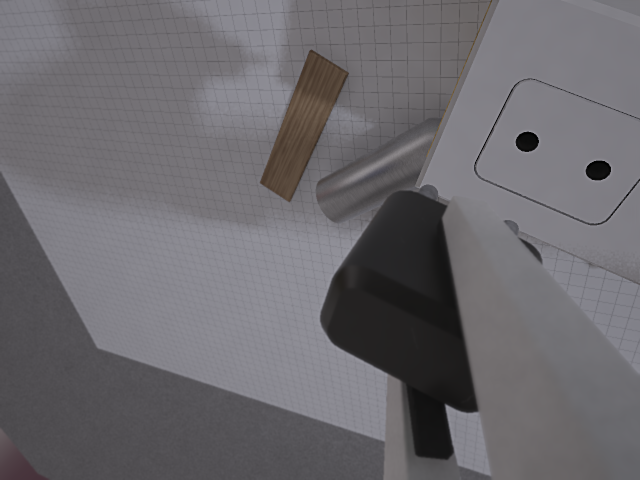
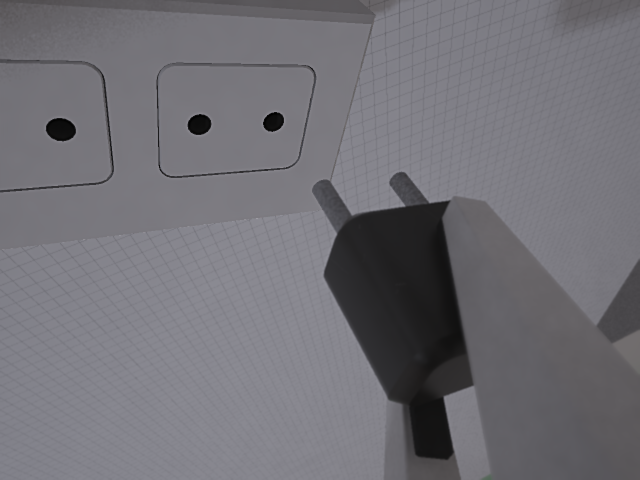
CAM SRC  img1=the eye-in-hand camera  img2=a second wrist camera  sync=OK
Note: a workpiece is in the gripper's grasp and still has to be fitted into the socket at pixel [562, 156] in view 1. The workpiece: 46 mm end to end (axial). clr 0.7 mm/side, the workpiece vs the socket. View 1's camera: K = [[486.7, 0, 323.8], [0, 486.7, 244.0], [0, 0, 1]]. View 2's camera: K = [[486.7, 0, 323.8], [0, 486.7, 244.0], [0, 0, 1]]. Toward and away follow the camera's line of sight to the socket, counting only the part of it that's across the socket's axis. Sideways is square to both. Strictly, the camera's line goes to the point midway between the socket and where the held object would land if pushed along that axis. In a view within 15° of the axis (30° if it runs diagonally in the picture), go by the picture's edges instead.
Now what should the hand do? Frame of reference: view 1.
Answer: Shift the workpiece 1.7 cm to the right and 0.1 cm nearer to the camera. Then push it straight in.
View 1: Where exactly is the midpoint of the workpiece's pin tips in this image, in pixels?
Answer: [468, 209]
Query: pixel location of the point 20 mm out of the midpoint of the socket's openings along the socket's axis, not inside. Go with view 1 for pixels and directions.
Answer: [556, 193]
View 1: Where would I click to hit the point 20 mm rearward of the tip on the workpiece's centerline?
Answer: [448, 258]
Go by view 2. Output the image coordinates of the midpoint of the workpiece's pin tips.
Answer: [360, 182]
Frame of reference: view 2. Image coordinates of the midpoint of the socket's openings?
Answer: [237, 123]
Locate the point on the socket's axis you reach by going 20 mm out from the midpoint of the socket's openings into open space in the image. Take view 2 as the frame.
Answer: [263, 171]
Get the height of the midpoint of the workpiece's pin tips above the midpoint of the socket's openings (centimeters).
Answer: 3.3
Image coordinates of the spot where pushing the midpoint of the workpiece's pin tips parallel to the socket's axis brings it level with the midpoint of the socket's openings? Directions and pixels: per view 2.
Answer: [302, 103]
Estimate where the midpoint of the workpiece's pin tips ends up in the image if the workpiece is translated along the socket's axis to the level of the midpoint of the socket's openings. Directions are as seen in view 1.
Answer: [492, 148]
